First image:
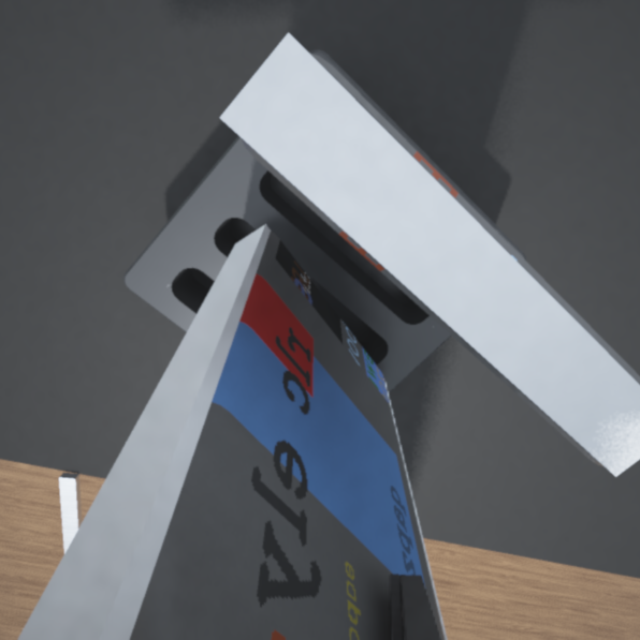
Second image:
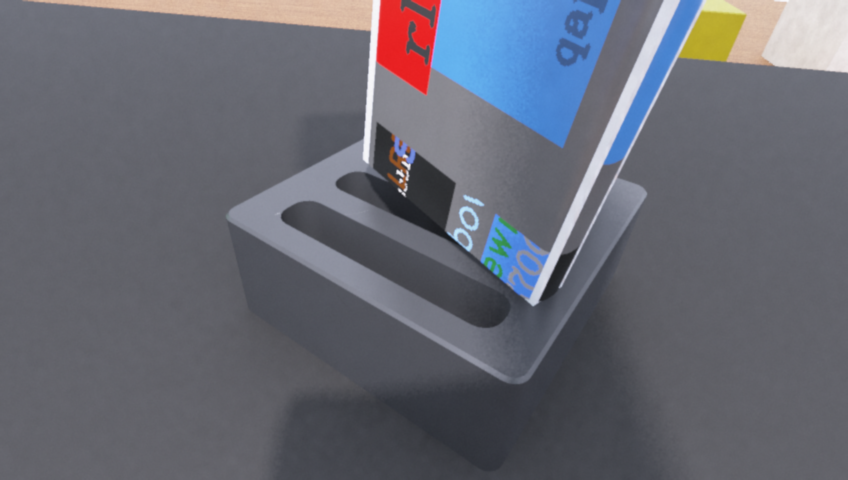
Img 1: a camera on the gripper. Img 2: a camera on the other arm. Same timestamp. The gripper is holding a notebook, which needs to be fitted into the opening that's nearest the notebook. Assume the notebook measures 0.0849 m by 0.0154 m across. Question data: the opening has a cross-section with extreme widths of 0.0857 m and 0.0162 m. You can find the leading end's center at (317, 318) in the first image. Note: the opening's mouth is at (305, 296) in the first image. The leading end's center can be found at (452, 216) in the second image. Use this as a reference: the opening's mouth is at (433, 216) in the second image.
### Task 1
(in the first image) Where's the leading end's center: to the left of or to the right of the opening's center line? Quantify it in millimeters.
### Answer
right, 6.7 mm
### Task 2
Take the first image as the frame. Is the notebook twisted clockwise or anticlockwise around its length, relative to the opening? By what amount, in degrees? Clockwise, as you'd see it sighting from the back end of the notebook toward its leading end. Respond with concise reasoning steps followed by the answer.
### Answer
Across its leading end, its midline runs from (303, 327) to (332, 309)
Matched to the opening, that would run from (306, 330) to (329, 307)
So it's rolled about 14° clockwise
Answer: clockwise, 14°
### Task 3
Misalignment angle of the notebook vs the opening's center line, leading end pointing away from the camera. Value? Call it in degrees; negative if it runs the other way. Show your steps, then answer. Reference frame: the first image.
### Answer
If it were straight, the notebook would be seen about 25° from end-on
It's seen about 29° from end-on
Its back end leans 29 - 25 = 4° further from the camera, so its leading end points nearer to the camera
Answer: -4
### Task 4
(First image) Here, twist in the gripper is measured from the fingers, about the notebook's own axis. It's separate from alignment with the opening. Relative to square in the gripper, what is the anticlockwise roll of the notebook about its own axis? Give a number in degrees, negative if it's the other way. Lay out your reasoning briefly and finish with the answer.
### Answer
Across its leading end, its midline runs from (303, 327) to (332, 309)
Square in the fingers, that would run from (300, 319) to (334, 317)
So it's rolled about 31° anticlockwise
Answer: 31
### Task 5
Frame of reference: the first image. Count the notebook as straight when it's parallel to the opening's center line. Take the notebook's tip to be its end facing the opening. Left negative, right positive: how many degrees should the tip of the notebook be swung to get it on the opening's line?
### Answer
5°
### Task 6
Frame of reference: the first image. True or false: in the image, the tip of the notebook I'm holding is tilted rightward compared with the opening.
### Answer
False
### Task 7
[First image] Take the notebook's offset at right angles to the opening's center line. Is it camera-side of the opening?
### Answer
No.
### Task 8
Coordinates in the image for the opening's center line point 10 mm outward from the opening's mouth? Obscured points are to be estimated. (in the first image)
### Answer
(302, 306)
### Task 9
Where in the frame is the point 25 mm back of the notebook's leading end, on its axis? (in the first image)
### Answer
(317, 355)
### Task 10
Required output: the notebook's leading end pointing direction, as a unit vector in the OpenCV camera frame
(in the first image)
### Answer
[-0.09, -0.37, 0.93]
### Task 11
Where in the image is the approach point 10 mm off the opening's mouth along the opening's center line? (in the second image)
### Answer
(435, 192)
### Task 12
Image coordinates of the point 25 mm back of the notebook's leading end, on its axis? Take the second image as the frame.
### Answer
(467, 153)
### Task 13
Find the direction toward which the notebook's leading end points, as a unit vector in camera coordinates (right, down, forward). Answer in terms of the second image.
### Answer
[-0.13, 0.72, 0.68]
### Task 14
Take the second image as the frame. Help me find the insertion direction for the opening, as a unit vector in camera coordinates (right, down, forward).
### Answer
[-0.05, 0.78, 0.62]
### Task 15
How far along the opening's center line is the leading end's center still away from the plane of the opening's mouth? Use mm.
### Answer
4.9 mm
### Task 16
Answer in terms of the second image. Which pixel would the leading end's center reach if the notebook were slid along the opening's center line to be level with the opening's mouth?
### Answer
(451, 228)
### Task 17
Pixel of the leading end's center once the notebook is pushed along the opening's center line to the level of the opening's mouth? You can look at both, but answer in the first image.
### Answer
(318, 313)
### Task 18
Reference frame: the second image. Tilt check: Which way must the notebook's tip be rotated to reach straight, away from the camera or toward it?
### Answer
The tip must be rotated 4° toward the camera.
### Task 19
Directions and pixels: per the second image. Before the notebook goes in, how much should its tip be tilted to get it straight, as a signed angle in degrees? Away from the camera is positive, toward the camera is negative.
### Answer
-4°
